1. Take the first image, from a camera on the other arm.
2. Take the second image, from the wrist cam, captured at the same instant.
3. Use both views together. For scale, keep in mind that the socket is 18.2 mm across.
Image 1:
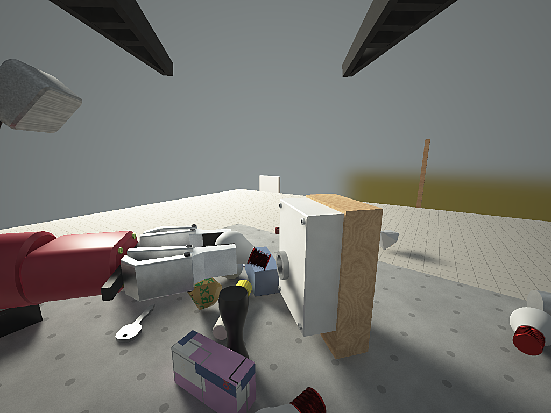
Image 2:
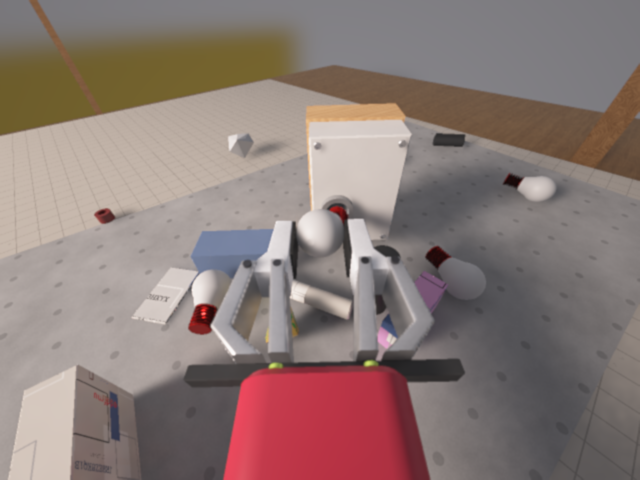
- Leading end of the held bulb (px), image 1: (268, 262)
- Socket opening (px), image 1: (279, 265)
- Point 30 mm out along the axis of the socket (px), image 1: (247, 268)
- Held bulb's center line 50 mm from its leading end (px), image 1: (217, 241)
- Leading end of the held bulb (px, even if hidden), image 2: (338, 217)
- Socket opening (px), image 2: (337, 212)
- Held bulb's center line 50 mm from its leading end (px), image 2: (311, 241)
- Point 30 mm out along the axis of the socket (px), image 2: (340, 238)
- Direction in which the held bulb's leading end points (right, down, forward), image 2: [0.38, -0.35, 0.85]
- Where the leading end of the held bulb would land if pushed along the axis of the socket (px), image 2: (337, 208)
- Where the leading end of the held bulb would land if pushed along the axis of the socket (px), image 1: (279, 261)
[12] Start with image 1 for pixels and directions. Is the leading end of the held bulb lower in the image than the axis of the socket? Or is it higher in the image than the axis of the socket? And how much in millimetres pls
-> Higher, 3.4 mm
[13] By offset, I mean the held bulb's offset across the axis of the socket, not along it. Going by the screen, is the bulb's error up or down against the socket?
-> The error is up on the screen.
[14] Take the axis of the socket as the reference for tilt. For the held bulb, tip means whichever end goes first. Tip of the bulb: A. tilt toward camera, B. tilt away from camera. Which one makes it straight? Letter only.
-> B
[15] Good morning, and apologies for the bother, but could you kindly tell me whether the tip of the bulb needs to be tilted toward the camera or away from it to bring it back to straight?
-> Away
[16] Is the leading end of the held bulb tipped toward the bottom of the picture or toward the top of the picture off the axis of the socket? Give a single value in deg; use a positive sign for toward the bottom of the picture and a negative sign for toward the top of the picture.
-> 28.4
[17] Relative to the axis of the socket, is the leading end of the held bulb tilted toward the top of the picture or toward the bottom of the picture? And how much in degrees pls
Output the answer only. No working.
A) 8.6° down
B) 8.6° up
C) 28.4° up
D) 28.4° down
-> D
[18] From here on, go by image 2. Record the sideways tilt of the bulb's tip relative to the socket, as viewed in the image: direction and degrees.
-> Right, 20.2°
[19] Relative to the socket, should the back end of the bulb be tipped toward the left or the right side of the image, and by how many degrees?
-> Toward the right side, 20.2 degrees
